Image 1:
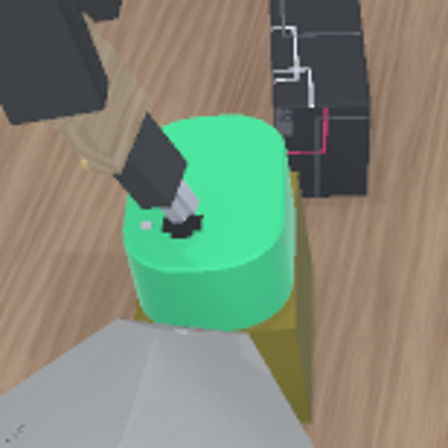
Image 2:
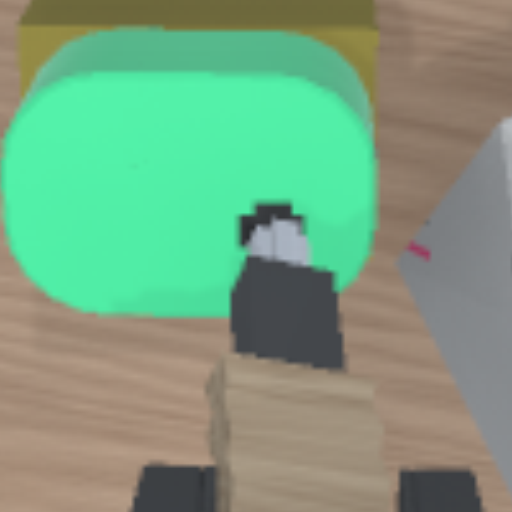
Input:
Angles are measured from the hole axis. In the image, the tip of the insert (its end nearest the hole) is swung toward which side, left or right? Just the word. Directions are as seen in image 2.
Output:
left
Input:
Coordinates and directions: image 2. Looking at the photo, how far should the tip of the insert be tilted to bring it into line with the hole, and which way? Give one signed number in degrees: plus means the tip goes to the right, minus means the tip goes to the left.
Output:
6.0°
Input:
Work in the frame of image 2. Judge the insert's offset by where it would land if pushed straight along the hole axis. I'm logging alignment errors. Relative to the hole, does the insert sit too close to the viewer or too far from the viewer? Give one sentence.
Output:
It sits too close to the viewer.
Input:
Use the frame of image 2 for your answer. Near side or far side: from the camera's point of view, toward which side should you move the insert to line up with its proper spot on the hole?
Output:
Far side
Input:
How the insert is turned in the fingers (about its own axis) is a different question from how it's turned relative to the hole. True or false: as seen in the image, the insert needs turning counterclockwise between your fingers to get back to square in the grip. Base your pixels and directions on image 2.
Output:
True
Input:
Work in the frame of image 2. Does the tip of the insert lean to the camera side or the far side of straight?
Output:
It leans to the camera side, by 19.9°.
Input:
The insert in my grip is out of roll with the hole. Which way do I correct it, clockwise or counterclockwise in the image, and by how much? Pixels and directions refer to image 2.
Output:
Counterclockwise, by 18.3°.
